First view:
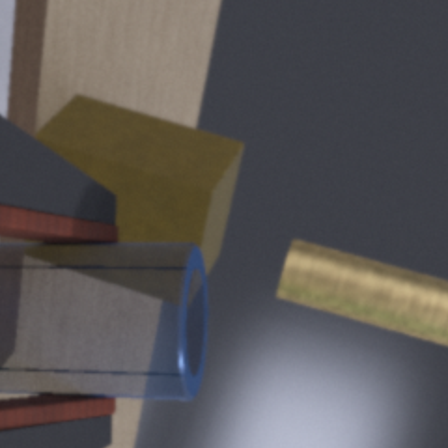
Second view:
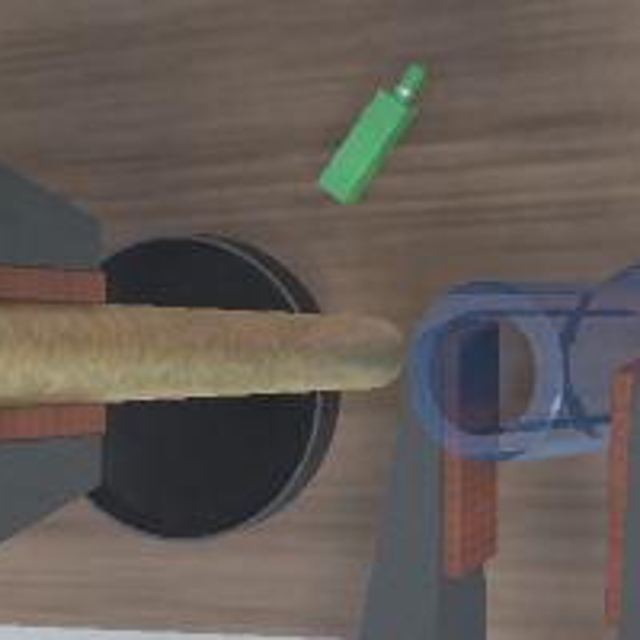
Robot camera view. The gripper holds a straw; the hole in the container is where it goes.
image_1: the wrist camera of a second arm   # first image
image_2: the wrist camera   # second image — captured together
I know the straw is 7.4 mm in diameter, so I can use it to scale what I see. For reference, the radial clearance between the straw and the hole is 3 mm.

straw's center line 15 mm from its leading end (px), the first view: (405, 301)
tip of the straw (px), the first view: (285, 267)
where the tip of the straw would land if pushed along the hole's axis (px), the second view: (429, 350)
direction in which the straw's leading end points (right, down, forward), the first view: [-0.95, -0.28, 0.15]
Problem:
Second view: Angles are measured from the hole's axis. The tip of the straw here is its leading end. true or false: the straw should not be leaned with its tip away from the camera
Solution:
true
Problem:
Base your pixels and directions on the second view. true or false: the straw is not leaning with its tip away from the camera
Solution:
false
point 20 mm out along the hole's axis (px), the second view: (371, 378)
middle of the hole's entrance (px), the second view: (480, 372)
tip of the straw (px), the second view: (371, 352)
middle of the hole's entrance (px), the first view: (195, 321)
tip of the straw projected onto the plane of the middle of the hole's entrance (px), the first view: (198, 267)
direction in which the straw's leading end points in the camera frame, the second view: [0.45, -0.01, 0.89]
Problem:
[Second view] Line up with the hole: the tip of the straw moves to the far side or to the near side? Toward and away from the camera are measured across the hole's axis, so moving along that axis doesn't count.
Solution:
near side
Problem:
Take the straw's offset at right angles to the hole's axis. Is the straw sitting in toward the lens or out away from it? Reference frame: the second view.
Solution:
out
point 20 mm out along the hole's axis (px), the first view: (360, 325)
